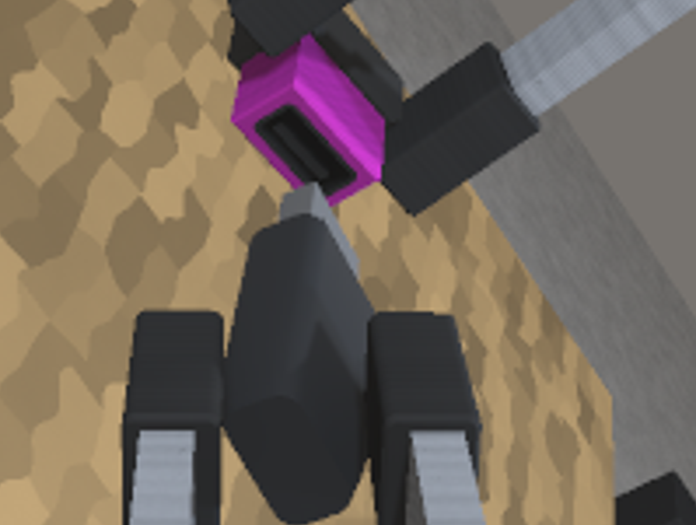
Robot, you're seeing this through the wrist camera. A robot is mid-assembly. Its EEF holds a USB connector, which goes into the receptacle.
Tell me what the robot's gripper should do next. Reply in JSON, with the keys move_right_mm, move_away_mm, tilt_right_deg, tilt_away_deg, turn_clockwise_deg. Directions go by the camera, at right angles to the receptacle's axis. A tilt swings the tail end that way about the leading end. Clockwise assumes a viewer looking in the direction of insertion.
{"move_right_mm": -3.0, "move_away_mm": -3.3, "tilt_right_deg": 1, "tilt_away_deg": 9, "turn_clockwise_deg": -11}
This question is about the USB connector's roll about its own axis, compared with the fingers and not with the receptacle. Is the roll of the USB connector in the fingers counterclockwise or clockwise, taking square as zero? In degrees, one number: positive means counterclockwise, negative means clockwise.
28.5
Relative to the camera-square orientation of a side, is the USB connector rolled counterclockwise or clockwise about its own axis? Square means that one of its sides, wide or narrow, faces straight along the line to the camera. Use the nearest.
counterclockwise
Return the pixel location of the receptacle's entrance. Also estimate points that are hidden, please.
(305, 152)
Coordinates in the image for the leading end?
(321, 228)
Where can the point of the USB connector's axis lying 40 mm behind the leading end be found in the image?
(292, 433)
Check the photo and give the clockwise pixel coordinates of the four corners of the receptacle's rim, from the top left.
(257, 126), (290, 106), (353, 176), (320, 195)
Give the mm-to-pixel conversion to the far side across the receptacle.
6.7
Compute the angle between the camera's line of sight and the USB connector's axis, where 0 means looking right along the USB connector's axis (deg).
29.7°
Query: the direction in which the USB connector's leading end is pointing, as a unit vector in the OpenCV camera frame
[0.06, -0.43, 0.90]
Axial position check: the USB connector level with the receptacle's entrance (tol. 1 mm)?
no
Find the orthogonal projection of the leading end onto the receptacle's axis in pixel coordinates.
(298, 202)
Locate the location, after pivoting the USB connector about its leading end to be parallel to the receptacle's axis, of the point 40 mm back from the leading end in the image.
(290, 479)
